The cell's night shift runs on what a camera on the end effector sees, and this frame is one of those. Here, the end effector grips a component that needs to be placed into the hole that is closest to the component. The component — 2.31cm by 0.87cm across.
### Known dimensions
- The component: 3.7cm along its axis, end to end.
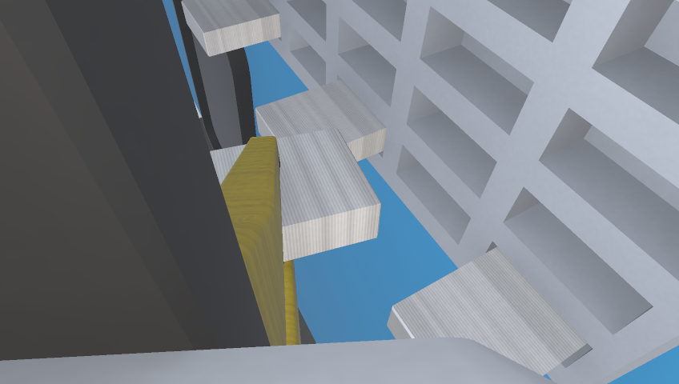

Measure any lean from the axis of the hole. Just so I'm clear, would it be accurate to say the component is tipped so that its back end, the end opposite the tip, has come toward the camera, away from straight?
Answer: No

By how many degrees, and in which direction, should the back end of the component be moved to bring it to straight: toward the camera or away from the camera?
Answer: 5.6°, toward the camera

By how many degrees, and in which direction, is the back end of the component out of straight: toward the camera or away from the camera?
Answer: 5.6°, away from the camera

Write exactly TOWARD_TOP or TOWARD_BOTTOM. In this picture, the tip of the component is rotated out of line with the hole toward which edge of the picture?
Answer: TOWARD_BOTTOM
